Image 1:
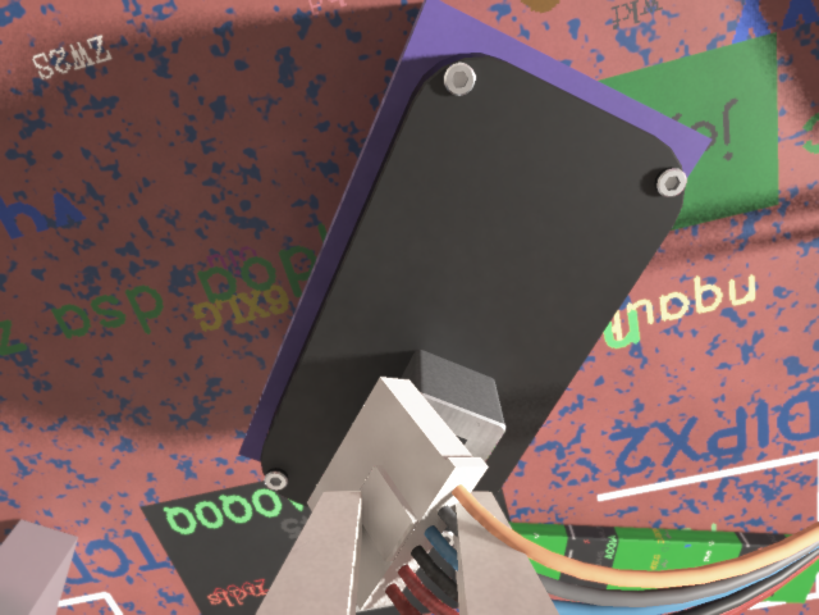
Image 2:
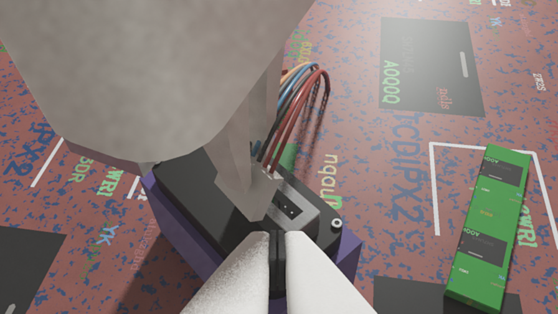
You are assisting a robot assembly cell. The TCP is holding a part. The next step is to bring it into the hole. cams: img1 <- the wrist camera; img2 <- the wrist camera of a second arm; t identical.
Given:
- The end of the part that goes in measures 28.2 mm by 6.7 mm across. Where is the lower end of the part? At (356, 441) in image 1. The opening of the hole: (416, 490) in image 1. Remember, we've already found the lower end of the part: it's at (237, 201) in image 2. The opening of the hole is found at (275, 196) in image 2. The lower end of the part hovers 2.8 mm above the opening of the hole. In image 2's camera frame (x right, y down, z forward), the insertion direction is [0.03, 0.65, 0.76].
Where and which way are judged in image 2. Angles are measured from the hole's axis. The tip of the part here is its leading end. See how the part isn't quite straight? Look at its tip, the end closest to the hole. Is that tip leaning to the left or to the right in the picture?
Left

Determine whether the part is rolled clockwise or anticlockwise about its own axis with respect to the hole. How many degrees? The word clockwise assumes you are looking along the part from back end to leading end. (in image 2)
clockwise, 5°

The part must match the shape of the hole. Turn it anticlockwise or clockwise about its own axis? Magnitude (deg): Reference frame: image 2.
anticlockwise, 5°

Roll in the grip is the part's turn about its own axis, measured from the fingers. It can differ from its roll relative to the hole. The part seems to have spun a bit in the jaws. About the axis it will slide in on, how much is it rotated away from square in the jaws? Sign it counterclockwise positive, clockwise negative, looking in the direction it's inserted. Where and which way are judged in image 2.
-34°

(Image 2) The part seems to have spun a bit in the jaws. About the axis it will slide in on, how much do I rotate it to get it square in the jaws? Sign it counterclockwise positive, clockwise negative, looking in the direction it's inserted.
34°

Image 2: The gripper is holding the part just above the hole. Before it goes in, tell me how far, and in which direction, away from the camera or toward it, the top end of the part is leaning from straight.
22 degrees, away from the camera

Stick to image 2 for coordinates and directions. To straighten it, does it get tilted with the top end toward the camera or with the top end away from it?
Top toward

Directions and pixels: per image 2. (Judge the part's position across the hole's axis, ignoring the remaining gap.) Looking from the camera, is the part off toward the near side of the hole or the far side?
Near side

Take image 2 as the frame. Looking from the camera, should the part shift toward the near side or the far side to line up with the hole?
Far side
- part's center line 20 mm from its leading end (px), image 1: (416, 530)
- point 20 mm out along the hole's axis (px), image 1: (418, 576)
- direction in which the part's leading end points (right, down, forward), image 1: [-0.51, -0.55, 0.66]
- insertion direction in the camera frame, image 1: [0.00, -0.43, 0.91]
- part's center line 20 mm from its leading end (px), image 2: (254, 162)
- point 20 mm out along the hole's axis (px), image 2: (273, 167)
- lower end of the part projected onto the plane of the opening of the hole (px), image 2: (237, 204)
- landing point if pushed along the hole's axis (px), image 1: (357, 431)

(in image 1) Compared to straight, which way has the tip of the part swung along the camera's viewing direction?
Toward the camera

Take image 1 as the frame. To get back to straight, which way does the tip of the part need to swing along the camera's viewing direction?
Away from the camera

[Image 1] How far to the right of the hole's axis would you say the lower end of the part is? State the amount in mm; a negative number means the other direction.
-11.4
